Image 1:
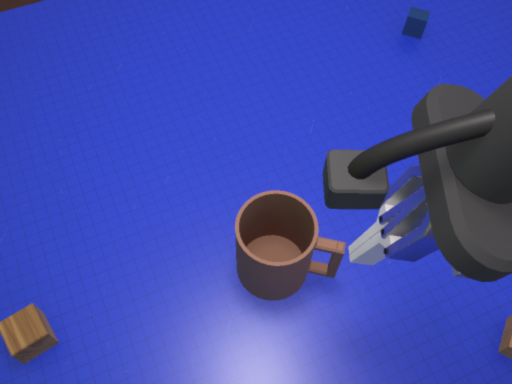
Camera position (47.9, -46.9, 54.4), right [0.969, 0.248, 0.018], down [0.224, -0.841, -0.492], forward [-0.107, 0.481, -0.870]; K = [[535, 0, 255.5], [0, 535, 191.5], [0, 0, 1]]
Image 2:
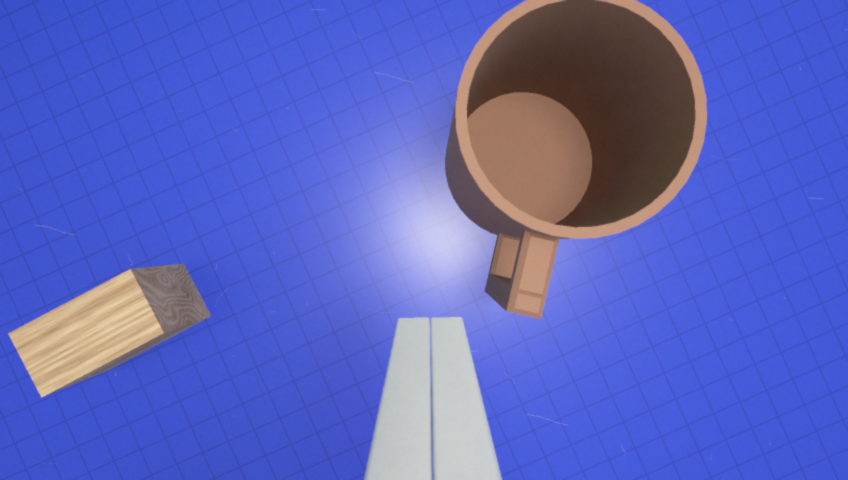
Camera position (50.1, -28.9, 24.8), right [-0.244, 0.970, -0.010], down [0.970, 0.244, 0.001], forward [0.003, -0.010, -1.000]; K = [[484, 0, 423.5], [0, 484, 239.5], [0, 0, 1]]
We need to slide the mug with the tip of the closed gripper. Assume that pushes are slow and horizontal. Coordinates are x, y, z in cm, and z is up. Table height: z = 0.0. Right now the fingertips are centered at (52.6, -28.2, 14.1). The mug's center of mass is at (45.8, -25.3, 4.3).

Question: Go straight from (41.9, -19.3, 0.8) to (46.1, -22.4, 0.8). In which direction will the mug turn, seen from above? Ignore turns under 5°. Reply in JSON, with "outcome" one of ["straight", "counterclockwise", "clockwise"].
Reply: {"outcome": "clockwise"}
